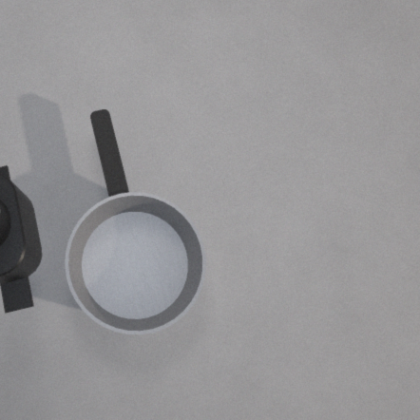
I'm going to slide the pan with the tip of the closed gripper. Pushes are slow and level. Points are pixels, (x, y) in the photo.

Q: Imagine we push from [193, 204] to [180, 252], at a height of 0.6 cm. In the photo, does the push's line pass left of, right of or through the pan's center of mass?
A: Right of it

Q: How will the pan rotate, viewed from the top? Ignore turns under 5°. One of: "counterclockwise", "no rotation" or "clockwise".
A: clockwise
